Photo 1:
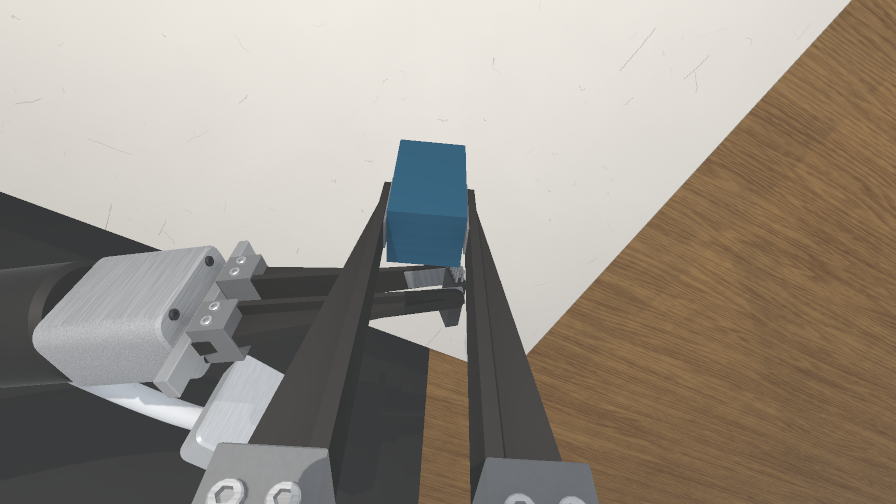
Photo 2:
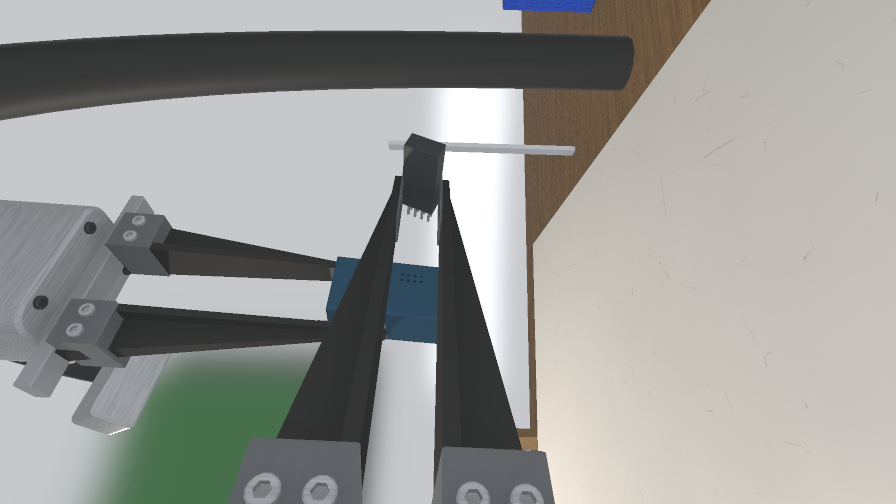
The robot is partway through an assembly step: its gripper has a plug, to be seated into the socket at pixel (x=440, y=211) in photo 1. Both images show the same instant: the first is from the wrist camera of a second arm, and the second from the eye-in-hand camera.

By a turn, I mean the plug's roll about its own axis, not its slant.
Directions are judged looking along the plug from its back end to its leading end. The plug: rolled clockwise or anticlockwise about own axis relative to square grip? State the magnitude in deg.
clockwise, 20 deg
